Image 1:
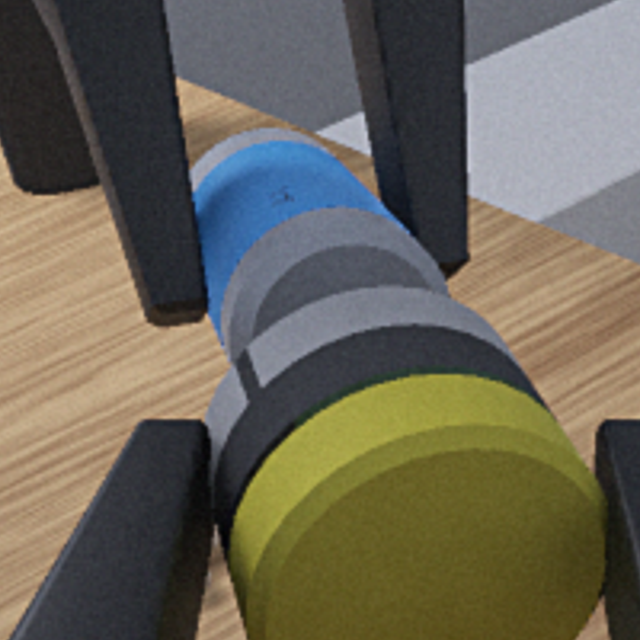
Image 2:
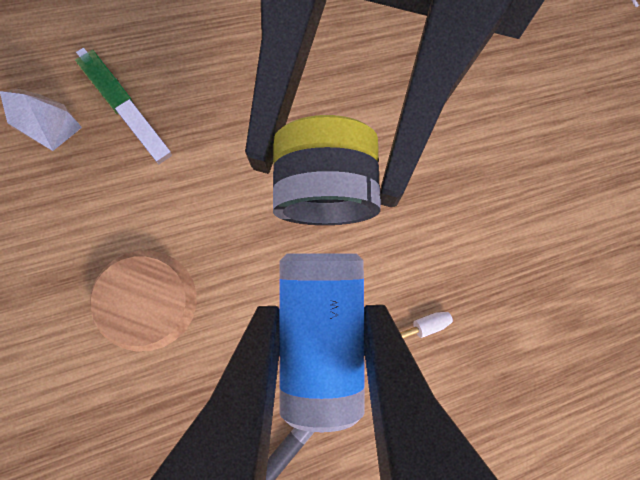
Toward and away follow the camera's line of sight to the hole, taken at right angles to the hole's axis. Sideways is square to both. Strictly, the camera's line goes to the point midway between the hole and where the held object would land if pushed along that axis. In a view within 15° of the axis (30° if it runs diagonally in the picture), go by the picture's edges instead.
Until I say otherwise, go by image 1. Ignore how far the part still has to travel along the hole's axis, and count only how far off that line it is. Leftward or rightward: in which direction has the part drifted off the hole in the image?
Rightward
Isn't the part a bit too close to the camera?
Yes
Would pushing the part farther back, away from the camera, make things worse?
No
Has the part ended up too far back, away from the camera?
No
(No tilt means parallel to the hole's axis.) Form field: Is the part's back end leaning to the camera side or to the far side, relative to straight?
The back end leans 10° to the far side.
